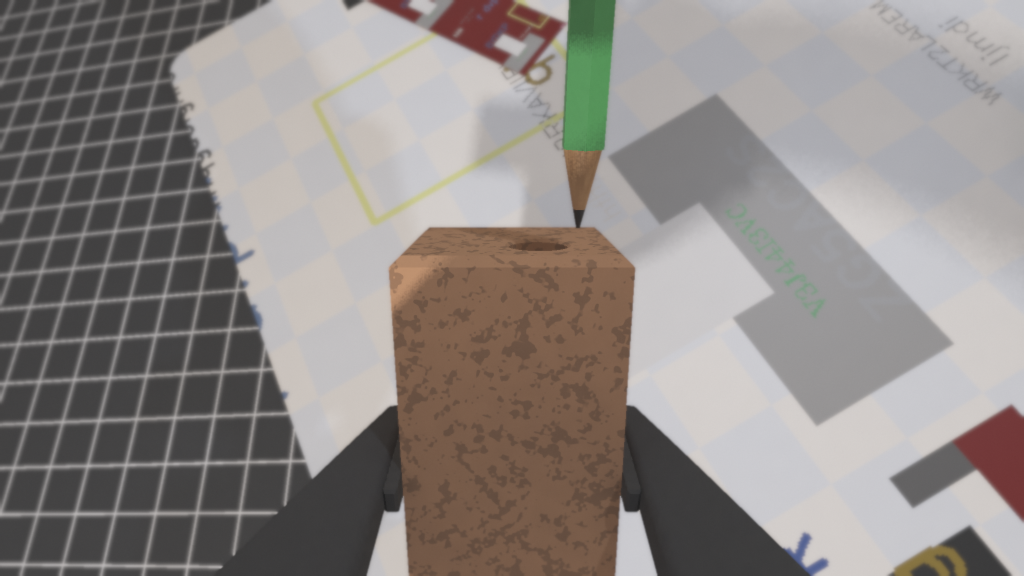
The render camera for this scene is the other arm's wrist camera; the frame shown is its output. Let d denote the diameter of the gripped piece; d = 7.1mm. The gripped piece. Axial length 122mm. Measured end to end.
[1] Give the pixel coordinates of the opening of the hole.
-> [538, 244]
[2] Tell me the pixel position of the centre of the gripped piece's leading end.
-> [577, 227]
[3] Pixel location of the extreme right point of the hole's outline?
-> [568, 245]
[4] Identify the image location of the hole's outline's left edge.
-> [508, 244]
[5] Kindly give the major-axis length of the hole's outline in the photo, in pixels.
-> 59
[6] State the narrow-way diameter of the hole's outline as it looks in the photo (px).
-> 11
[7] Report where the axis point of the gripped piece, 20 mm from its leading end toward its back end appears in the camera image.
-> [585, 97]
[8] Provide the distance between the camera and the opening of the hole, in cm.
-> 8.9 cm
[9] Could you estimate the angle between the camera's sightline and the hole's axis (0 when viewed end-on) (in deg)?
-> 79
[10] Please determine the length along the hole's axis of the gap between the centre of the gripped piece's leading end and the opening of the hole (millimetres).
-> 3.5
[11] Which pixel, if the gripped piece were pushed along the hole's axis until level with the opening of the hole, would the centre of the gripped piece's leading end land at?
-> [577, 248]
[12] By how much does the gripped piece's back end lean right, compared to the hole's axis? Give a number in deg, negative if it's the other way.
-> 1
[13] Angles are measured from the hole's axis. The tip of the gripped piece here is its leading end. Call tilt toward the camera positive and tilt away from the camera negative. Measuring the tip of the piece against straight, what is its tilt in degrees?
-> -7°
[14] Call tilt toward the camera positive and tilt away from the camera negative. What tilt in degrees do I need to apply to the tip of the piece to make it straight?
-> +7°
